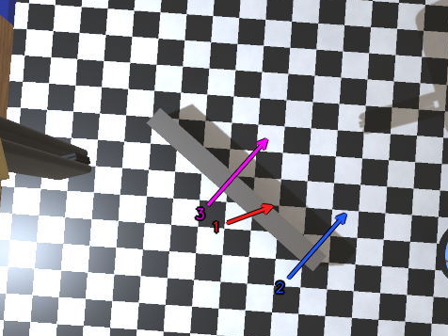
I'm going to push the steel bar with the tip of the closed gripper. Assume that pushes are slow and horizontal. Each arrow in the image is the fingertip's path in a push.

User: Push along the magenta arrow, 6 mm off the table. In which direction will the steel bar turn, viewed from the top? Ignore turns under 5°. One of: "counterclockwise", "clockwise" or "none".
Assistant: clockwise
